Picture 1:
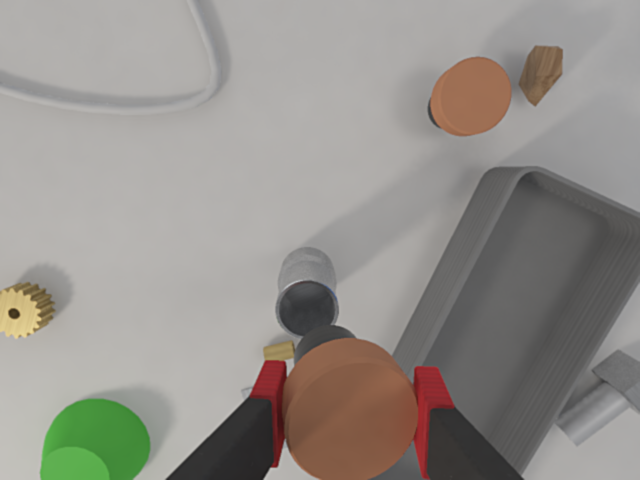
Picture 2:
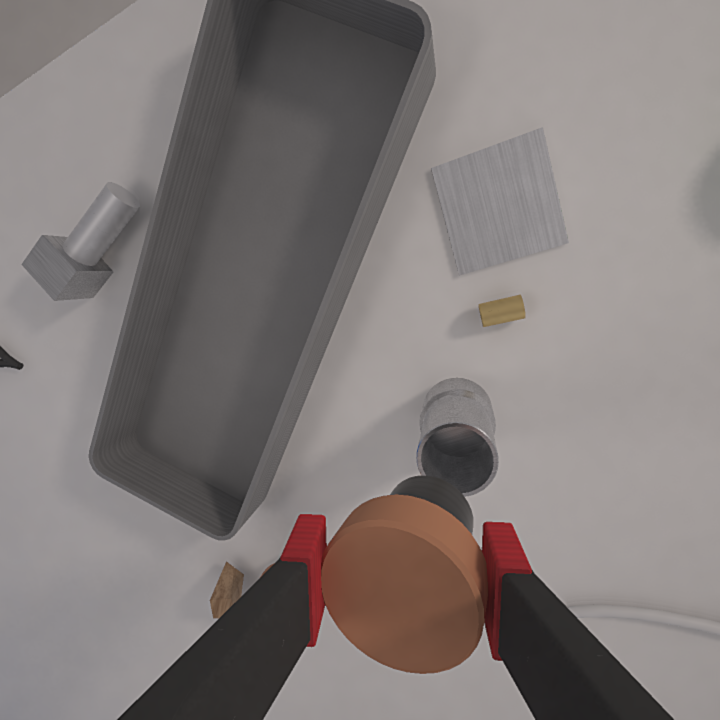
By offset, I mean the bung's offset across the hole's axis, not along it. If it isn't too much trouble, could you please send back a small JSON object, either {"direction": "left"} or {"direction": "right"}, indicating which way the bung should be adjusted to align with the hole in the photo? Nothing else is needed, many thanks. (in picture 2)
{"direction": "right"}
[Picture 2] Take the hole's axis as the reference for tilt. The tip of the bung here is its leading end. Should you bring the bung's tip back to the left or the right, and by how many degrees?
The left, 9°
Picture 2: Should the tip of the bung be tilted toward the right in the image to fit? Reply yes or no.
no
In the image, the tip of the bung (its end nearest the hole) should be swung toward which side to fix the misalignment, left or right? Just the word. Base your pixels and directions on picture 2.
left
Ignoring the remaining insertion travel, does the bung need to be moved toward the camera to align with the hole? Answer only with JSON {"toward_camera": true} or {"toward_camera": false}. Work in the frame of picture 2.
{"toward_camera": false}
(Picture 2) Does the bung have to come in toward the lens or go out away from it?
out
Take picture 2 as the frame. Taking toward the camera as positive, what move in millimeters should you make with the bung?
-1 mm
